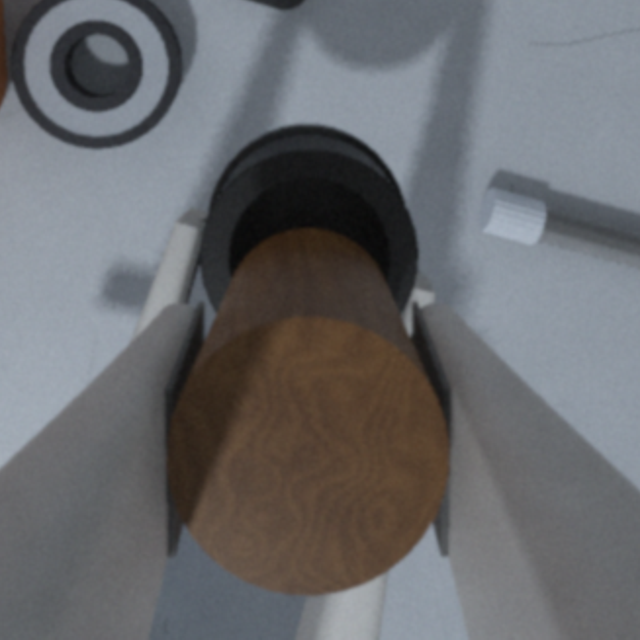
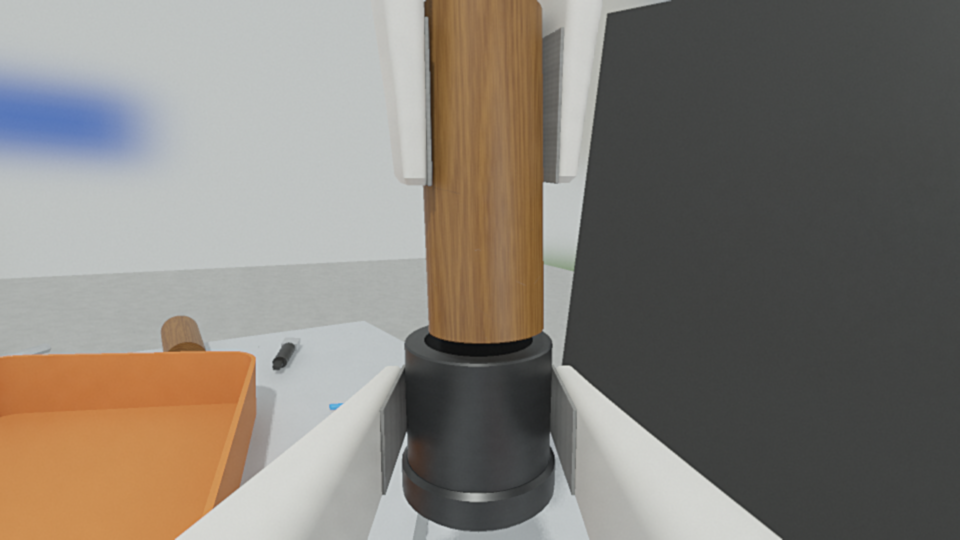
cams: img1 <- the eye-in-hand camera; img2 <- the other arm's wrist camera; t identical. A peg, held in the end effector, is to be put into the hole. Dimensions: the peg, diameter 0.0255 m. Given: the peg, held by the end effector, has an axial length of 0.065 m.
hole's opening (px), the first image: (309, 257)
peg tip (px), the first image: (308, 309)
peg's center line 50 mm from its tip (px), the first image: (308, 406)
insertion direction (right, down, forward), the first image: [-0.02, -0.08, 1.00]
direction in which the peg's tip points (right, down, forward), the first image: [-0.01, -0.03, 1.00]
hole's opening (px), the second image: (478, 338)
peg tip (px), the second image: (486, 327)
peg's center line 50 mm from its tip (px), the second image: (480, 91)
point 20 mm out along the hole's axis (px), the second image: (478, 254)
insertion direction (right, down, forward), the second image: [0.00, 0.98, 0.20]
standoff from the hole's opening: 4.8 mm
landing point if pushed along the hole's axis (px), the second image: (486, 347)
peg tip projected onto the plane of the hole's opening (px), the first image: (307, 302)

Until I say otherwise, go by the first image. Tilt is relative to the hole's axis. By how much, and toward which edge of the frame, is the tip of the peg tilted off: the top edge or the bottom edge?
3° toward the bottom edge

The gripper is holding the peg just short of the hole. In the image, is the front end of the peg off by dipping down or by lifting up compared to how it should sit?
down

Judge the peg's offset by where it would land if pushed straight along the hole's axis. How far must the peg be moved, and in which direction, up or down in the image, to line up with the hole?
7.2 mm up

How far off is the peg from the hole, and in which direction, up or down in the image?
7.2 mm down
